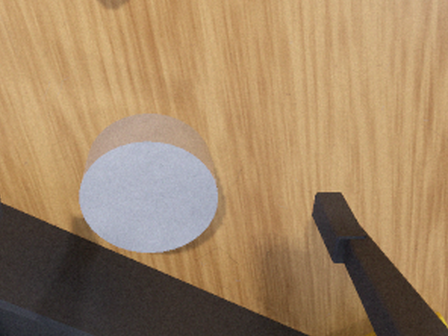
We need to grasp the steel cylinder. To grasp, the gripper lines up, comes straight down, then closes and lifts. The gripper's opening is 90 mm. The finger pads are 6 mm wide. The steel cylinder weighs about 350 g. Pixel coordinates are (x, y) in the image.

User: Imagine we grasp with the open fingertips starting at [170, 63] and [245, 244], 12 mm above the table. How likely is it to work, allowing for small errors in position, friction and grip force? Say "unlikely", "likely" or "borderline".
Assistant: unlikely
